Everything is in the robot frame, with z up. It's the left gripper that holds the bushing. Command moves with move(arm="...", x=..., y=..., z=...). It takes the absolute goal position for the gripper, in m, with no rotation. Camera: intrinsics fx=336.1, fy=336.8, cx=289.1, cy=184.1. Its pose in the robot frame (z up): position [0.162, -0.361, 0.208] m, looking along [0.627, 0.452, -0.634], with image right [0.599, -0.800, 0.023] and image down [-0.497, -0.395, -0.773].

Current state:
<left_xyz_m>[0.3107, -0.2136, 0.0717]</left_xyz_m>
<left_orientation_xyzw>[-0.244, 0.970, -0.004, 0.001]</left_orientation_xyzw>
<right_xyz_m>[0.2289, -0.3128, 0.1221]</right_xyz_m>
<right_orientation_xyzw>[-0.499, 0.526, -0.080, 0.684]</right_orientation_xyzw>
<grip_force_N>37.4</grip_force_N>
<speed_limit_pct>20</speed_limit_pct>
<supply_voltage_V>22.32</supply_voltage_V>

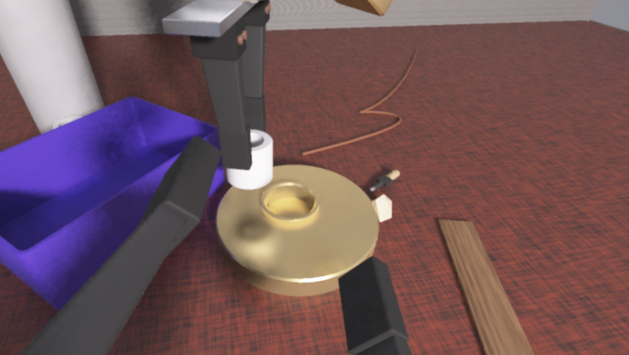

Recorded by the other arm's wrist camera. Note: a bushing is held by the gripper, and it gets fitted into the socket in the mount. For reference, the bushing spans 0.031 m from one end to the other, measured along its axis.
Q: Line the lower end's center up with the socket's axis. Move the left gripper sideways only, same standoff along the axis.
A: move(arm="left", x=0.3306, y=-0.2385, z=0.0717)

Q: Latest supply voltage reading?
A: 22.32 V

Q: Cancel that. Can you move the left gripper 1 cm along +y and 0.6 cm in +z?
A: move(arm="left", x=0.3107, y=-0.2036, z=0.0777)
